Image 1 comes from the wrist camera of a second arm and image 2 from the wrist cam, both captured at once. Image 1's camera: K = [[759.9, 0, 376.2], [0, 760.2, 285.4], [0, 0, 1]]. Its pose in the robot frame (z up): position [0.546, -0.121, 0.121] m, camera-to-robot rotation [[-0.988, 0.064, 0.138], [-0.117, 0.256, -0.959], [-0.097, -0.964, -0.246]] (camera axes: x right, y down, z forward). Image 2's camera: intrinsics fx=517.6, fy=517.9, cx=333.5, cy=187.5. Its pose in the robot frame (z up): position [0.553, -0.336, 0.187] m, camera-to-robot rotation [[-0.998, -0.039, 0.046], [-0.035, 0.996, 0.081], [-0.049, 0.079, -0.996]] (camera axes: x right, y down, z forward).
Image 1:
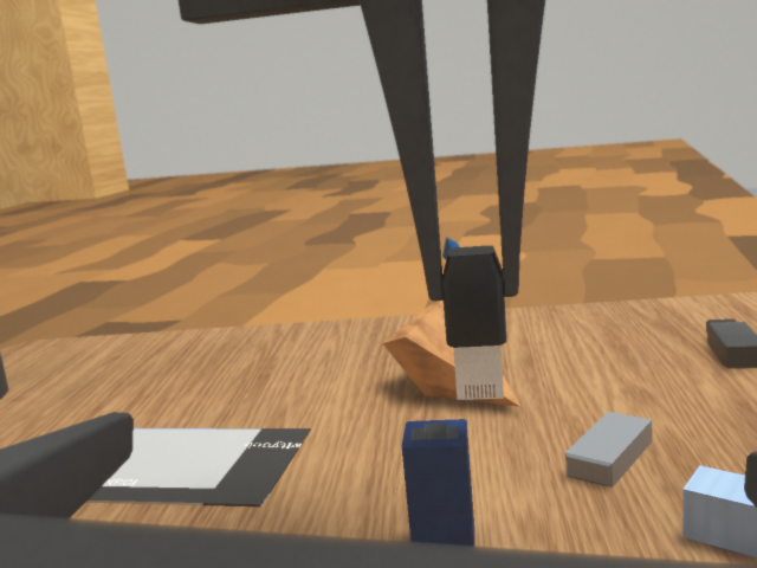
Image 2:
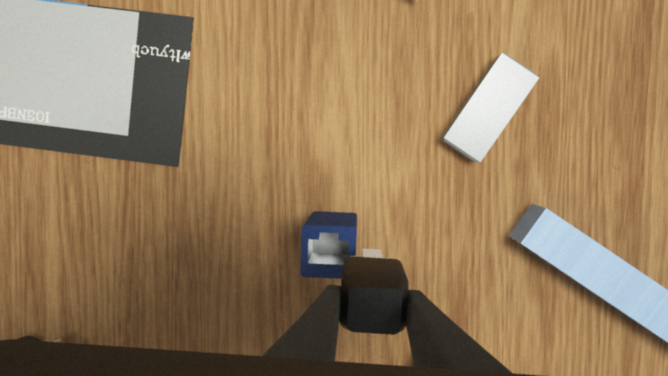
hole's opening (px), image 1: [435, 433]
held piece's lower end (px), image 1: [480, 394]
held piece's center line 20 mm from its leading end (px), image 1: [475, 319]
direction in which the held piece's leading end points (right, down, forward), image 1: [0.10, 0.96, 0.25]
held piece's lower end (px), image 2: [370, 268]
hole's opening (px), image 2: [328, 252]
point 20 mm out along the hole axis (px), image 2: [323, 267]
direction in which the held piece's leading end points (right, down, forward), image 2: [0.05, -0.08, 1.00]
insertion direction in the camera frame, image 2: [0.05, -0.08, 1.00]
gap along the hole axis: 11 mm
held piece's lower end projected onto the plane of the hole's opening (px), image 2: [369, 259]
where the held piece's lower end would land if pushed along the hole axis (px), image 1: [483, 434]
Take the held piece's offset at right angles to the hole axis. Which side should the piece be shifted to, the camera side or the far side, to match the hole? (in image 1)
The far side, 2 mm.
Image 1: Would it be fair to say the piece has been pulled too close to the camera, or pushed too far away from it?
pulled
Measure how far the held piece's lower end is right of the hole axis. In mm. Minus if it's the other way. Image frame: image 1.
12
